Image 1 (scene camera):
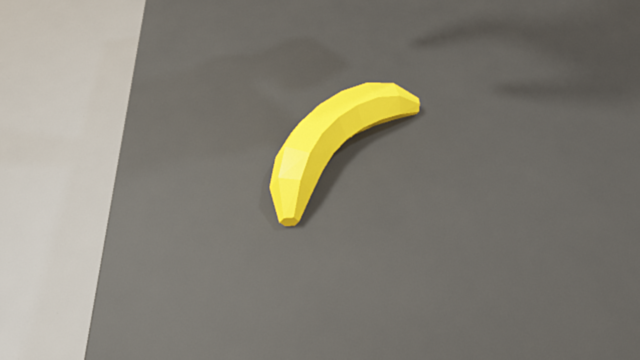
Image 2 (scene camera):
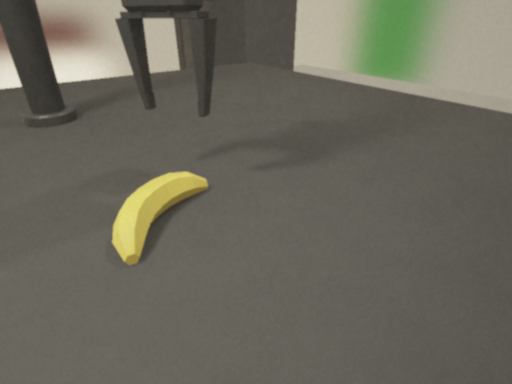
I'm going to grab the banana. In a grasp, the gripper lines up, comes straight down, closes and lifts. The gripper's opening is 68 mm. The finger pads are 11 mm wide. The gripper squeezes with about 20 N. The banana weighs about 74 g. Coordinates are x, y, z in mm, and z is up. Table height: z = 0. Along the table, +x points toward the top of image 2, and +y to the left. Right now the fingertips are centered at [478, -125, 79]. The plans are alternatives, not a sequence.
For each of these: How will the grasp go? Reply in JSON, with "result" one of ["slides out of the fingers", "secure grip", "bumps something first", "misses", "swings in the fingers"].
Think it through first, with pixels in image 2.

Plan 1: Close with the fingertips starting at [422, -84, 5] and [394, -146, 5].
Open fingertips: [137, 192] and [188, 206]
Their height above the table: 5 mm
Way in: clear.
The fingers overlap it by 24 mm from their tips.
Width at the pads: 34 mm
Once gripped, the pads press on it head-on.
Weight: about 74 g
Center of mass: [155, 204], 20 mm horizontally from the middle of where it's gripped
The pads can hold that.
Answer: {"result": "secure grip"}

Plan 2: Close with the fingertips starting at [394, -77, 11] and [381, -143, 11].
Open fingertips: [120, 200] and [182, 207]
Their height above the table: 11 mm
Way in: clear.
The fingers overlap it by 18 mm from their tips.
Width at the pads: 34 mm
Once gripped, the pads press on it about 5° from head-on.
Weight: about 74 g
Center of mass: [155, 204], 7 mm horizontally from the middle of where it's gripped
The pads can hold that.
Answer: {"result": "secure grip"}
